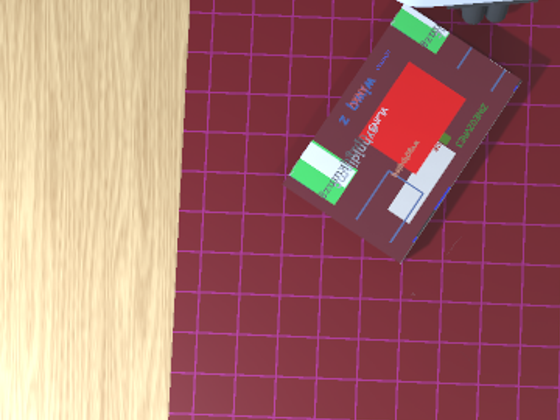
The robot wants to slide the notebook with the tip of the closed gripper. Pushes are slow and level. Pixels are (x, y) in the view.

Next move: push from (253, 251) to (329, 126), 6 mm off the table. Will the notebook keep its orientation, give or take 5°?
No.
